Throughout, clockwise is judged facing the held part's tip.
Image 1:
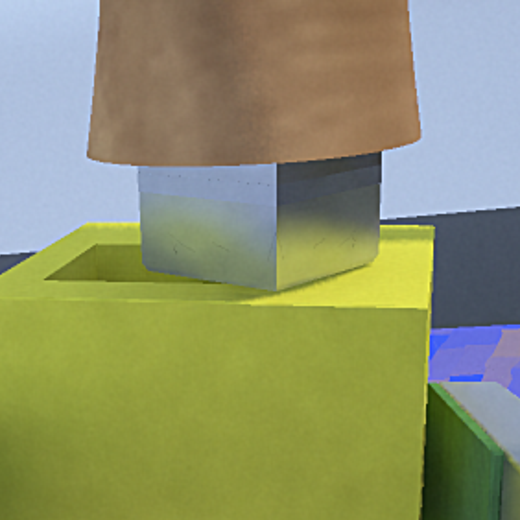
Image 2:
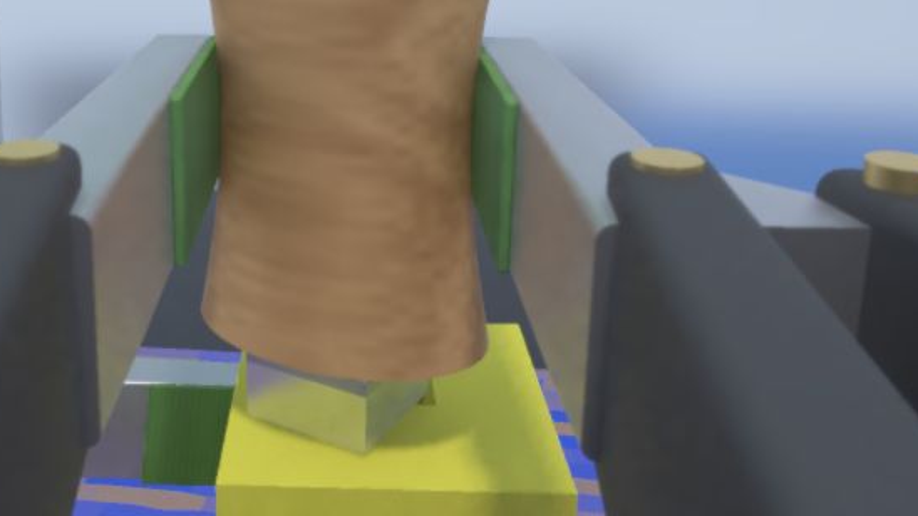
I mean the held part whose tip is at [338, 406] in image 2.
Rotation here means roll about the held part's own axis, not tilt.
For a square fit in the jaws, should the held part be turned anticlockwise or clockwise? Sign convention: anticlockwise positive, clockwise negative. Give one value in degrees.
-29.7
